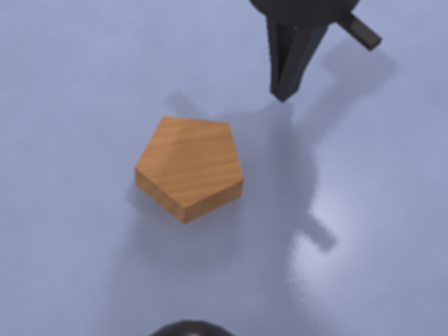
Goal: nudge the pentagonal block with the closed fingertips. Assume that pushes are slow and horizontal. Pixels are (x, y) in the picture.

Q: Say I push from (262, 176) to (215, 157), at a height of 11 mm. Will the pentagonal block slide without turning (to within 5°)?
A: No
